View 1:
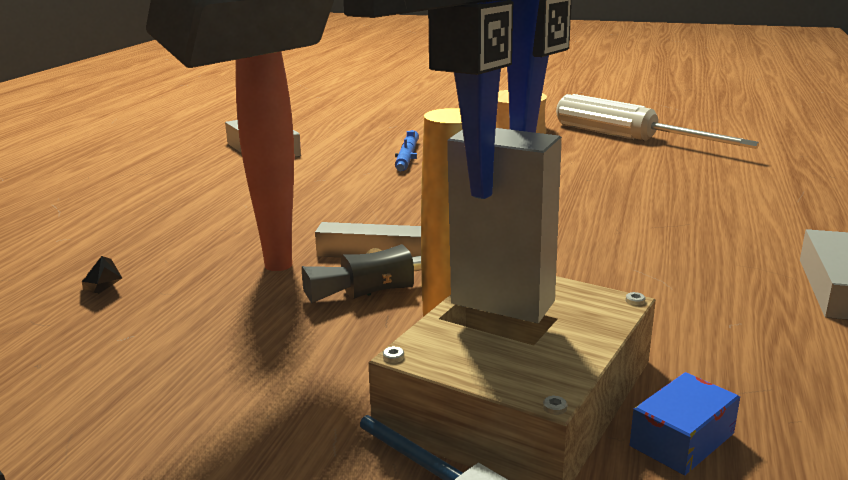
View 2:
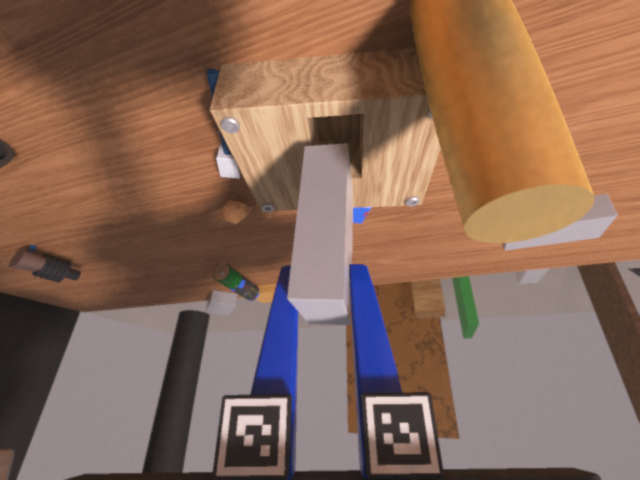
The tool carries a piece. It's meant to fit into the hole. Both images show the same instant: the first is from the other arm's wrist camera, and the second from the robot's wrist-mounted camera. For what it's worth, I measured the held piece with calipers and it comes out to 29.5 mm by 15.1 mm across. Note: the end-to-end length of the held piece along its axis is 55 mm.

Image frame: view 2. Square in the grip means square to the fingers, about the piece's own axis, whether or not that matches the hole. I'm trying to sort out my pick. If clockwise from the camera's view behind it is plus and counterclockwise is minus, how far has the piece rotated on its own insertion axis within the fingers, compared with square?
-8.0°

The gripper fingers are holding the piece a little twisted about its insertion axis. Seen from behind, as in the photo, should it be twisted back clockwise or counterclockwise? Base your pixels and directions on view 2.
Clockwise

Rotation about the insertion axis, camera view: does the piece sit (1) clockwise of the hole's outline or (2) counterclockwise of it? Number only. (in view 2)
2

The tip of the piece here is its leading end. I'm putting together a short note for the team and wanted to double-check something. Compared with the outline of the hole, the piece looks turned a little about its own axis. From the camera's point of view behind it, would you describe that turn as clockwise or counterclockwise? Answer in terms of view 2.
Counterclockwise

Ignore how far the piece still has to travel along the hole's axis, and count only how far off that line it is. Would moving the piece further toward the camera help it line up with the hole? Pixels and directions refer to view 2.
Yes

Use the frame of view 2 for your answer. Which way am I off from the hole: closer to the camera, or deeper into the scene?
Deeper into the scene.

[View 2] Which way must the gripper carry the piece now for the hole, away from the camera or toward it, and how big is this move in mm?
Toward the camera, 3.0 mm.

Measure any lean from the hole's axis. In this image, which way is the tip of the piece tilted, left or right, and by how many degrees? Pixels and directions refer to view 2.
Right, 2.6 degrees

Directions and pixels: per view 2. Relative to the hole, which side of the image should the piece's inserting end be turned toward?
Left

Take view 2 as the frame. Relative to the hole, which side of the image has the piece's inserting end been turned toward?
Right

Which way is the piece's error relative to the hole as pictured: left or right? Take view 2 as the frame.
Left

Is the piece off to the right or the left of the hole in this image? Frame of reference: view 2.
The left

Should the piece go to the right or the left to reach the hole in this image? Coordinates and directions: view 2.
The right
